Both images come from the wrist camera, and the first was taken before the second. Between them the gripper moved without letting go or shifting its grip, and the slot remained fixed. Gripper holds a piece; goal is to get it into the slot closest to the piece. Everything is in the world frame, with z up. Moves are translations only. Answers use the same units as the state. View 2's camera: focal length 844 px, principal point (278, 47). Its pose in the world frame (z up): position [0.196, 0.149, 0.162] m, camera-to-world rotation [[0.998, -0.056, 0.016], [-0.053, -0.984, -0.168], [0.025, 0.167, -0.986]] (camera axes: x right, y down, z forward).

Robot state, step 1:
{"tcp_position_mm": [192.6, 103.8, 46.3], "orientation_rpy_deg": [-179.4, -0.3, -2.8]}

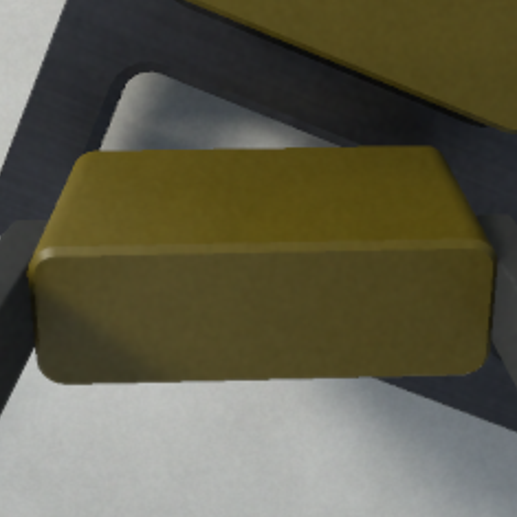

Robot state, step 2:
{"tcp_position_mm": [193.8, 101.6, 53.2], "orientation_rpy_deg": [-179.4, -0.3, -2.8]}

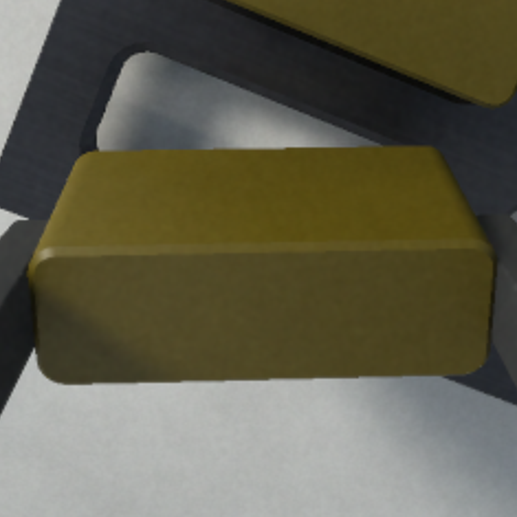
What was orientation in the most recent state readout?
[-179.4, -0.3, -2.8]
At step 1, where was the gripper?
[192.6, 103.8, 46.3]
